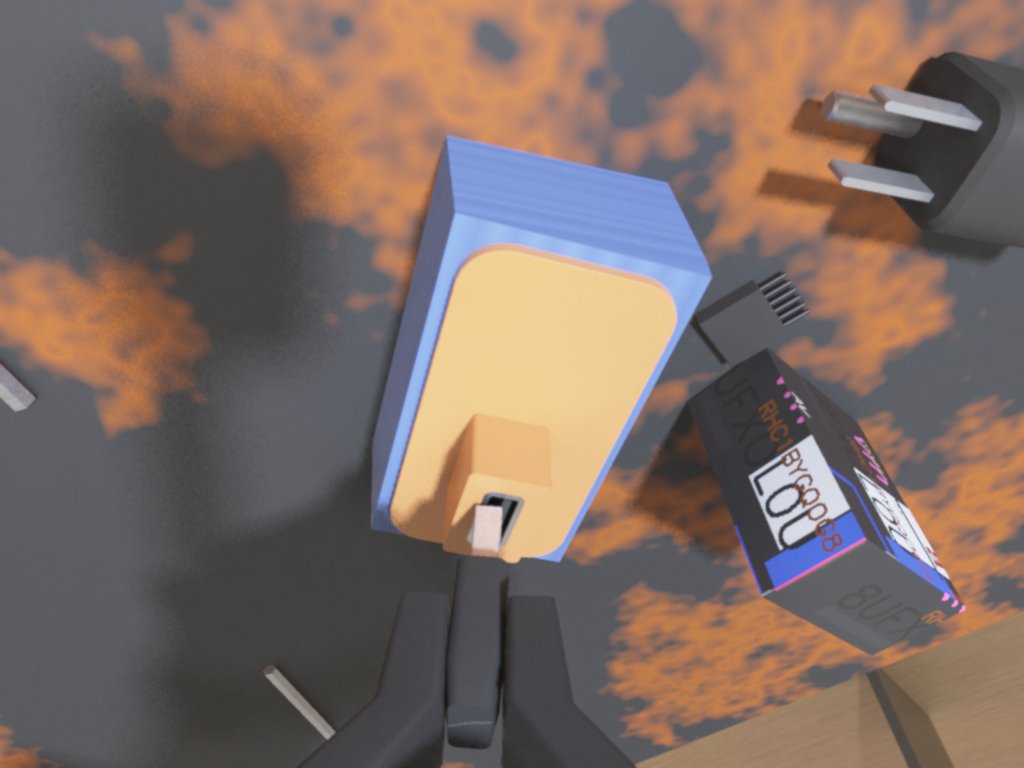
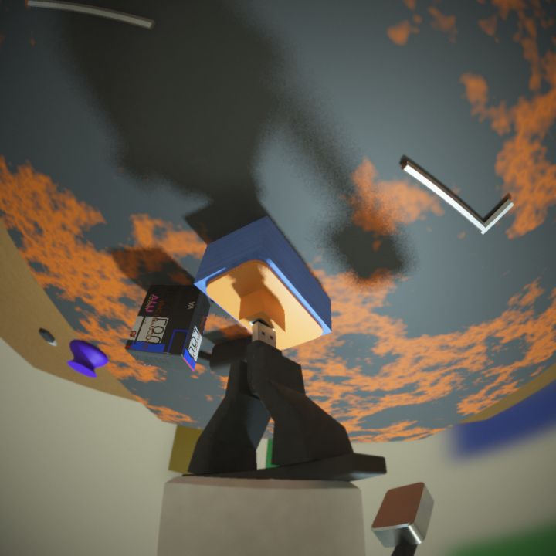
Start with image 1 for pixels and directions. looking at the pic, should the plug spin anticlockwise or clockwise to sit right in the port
clockwise
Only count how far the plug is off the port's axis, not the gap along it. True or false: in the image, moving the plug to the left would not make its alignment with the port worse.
False
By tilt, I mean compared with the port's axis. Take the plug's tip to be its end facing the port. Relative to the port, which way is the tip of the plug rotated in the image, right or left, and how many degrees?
Right, 3 degrees
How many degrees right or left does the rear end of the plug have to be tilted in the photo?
3° right.
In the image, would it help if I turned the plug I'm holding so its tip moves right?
No
